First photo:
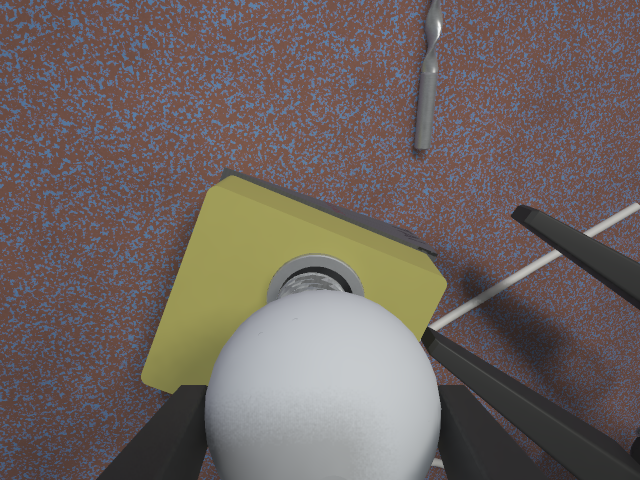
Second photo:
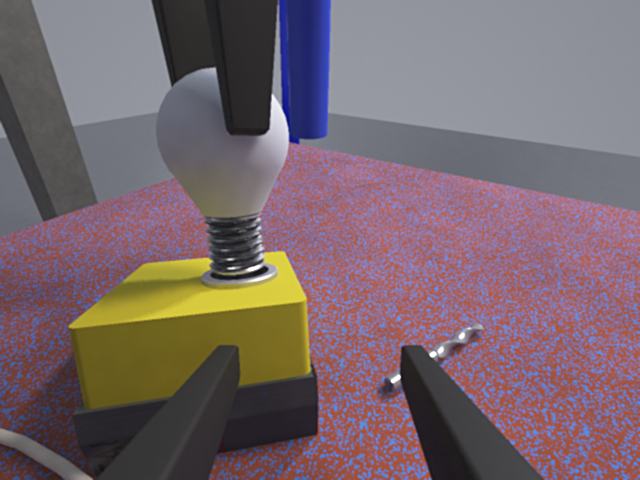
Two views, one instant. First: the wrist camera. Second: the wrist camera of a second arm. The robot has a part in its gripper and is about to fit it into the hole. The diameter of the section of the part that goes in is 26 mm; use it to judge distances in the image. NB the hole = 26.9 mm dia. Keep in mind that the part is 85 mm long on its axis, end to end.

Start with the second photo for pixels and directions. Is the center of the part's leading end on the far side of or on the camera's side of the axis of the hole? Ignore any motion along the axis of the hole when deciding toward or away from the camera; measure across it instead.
Far side

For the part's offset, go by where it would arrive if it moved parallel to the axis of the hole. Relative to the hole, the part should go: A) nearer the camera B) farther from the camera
A

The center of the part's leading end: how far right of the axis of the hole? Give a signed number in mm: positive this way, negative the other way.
-0.6

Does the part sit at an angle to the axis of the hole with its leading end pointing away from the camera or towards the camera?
Away
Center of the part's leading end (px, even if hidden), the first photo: x=311, y=305
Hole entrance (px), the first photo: x=315, y=302
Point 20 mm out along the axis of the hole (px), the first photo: x=314, y=326
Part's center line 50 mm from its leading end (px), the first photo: x=320, y=386
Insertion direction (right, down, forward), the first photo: [0.00, -0.24, 0.97]
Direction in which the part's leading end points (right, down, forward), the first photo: [-0.06, -0.26, 0.96]
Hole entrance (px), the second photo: x=240, y=271
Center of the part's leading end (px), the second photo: x=238, y=266
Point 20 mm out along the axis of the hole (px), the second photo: x=236, y=229
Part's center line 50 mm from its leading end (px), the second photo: x=227, y=157
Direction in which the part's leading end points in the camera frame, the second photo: [0.03, 0.97, 0.26]
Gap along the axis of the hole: 2.2 mm
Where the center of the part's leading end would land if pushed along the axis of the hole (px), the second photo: x=238, y=271
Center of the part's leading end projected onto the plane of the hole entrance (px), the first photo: x=312, y=303

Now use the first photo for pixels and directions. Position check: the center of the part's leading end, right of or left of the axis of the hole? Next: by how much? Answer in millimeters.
Left, 1.3 mm

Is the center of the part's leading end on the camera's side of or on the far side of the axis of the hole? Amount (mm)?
Far side, 0.2 mm
